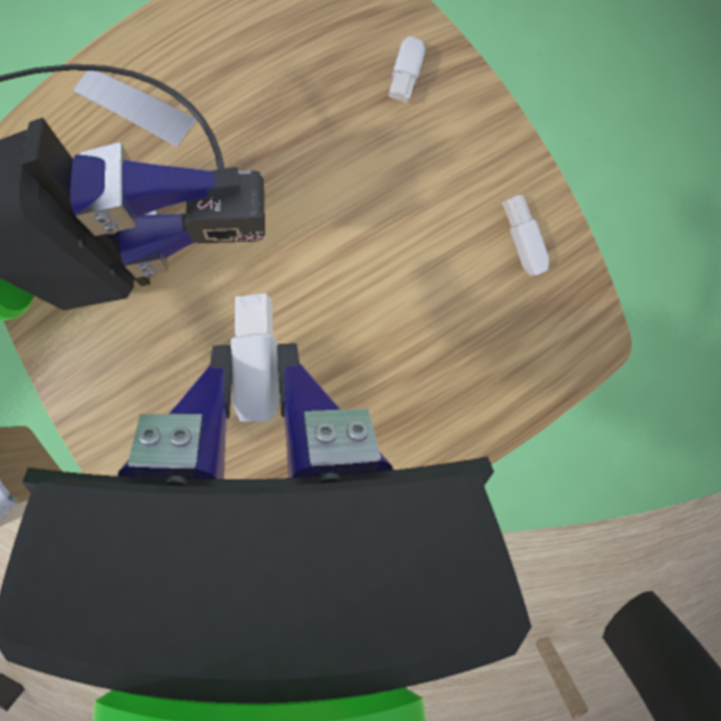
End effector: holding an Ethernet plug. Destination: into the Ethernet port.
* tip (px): (253, 297)
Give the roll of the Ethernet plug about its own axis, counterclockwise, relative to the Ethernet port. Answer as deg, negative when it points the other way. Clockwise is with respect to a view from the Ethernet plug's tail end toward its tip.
+19
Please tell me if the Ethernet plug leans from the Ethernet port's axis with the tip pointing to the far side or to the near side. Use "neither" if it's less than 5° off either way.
neither
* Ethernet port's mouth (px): (221, 234)
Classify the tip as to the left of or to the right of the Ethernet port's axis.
right
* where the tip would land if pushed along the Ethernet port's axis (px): (252, 224)
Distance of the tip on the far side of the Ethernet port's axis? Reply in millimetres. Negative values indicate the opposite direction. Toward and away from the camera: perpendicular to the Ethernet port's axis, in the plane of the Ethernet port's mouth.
-9
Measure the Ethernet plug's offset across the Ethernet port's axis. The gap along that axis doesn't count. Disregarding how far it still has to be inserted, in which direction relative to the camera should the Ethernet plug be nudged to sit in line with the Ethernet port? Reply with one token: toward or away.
away
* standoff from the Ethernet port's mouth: 29 mm
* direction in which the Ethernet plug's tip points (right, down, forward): [-0.03, -0.98, 0.19]
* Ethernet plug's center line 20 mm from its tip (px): (254, 352)
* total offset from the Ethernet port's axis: 15 mm
